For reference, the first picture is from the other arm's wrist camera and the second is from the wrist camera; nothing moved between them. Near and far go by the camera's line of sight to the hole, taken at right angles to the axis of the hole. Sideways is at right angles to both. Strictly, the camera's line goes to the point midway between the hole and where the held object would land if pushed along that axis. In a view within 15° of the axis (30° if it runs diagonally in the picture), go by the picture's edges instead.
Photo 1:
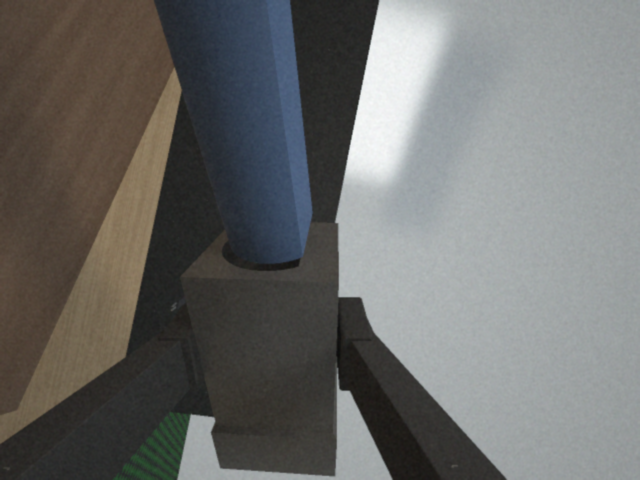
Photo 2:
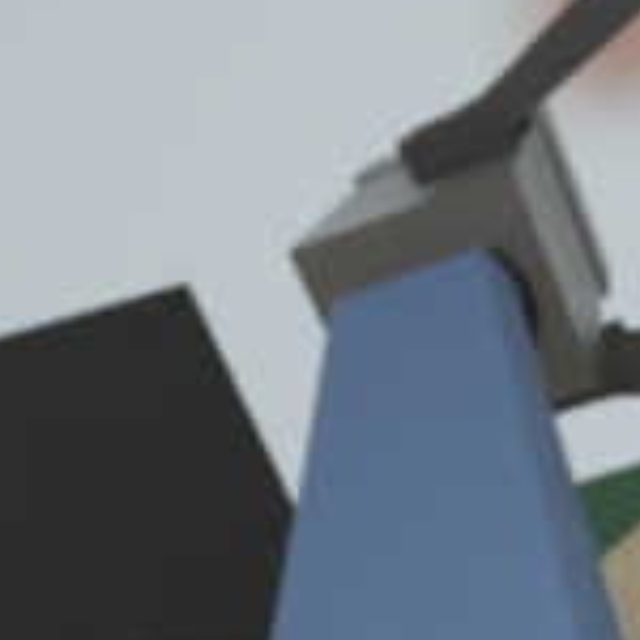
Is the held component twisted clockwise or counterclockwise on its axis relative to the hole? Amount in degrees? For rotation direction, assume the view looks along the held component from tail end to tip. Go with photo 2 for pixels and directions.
Clockwise, 2°
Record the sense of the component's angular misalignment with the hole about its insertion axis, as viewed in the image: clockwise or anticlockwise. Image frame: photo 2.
clockwise
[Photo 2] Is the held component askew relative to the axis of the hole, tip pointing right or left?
Left
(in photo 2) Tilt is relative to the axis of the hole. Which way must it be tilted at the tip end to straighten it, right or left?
right
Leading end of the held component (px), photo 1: (280, 232)
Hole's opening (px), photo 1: (274, 244)
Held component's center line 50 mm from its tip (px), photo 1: (243, 37)
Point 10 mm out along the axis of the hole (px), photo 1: (272, 214)
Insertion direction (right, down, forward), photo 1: [-0.01, 0.91, 0.42]
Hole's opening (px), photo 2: (446, 321)
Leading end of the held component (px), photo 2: (427, 323)
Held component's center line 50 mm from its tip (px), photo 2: (435, 446)
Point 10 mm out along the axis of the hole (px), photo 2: (438, 339)
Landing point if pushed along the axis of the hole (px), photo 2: (429, 317)
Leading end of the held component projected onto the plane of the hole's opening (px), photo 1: (280, 241)
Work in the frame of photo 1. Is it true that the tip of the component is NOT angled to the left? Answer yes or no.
yes
